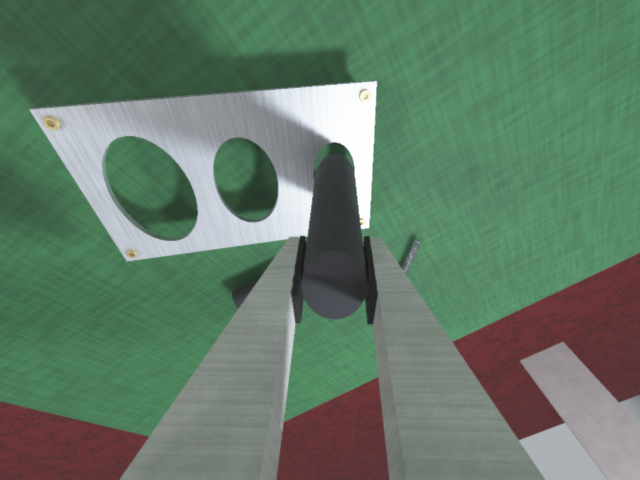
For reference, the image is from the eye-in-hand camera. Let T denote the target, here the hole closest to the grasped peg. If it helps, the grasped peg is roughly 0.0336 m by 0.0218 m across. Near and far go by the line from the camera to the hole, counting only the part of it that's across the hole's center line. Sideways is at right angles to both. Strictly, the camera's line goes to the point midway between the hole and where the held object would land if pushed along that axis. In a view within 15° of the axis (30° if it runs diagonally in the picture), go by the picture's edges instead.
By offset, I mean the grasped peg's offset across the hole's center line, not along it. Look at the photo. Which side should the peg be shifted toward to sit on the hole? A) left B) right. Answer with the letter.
B
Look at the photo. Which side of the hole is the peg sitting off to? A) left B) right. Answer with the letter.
A
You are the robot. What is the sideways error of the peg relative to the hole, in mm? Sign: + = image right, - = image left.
-2 mm
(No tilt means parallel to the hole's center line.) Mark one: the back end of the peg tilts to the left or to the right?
left
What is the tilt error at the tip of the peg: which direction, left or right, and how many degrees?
Right, 10.9°
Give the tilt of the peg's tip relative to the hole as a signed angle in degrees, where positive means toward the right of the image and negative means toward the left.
+10.9°
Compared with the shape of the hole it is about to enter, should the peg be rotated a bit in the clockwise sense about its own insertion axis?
No
